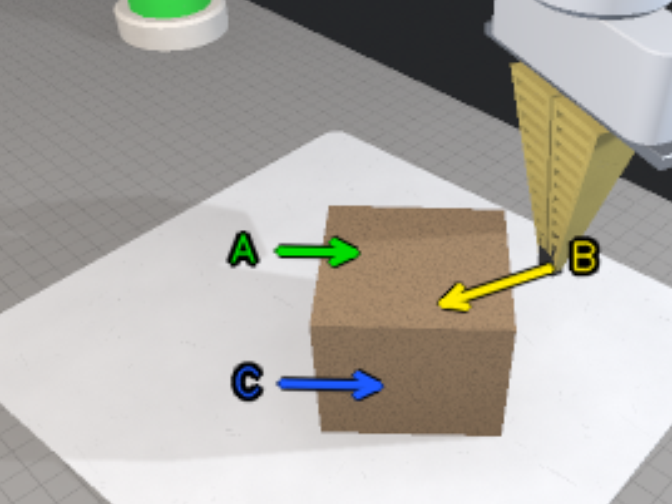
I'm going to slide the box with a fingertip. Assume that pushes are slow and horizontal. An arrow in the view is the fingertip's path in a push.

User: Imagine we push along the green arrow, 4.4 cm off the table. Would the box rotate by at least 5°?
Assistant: Yes

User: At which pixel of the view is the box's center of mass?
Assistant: (414, 319)

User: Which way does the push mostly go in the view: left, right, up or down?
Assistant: right

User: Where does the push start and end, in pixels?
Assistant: From (280, 250) to (353, 252)
